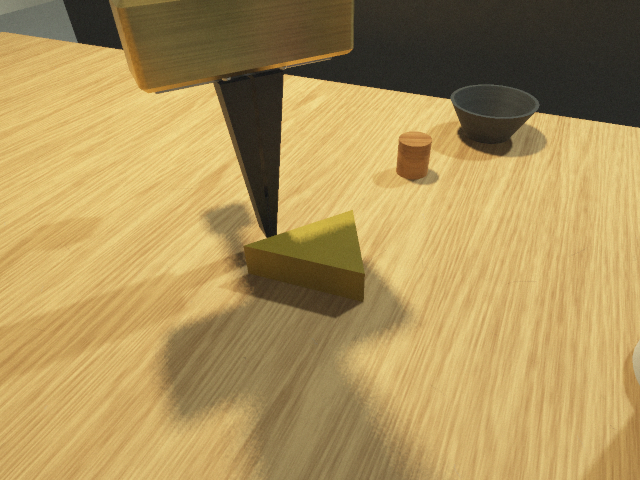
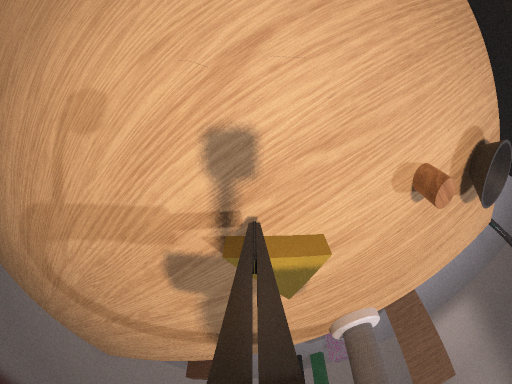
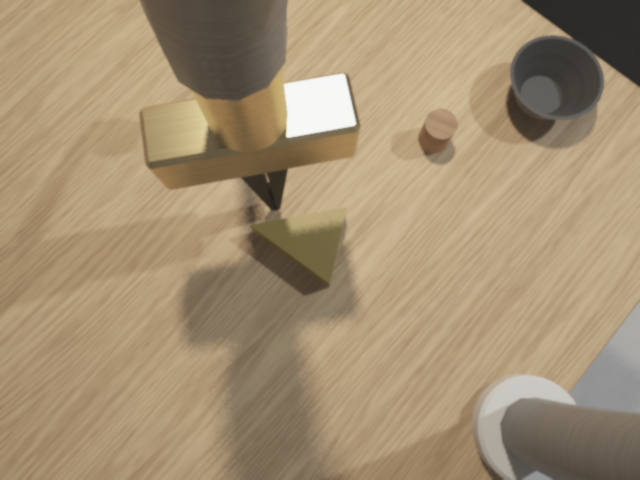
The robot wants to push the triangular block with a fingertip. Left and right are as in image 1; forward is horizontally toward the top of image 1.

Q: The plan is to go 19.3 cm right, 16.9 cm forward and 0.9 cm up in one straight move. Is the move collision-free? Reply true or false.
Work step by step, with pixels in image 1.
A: Path of the gripper's tip: [268, 232] to [468, 119]
Height above the table: 1.5 cm to 2.4 cm
After 14.8 cm, a finger hits the cylinder at [401, 142].
Answer: false
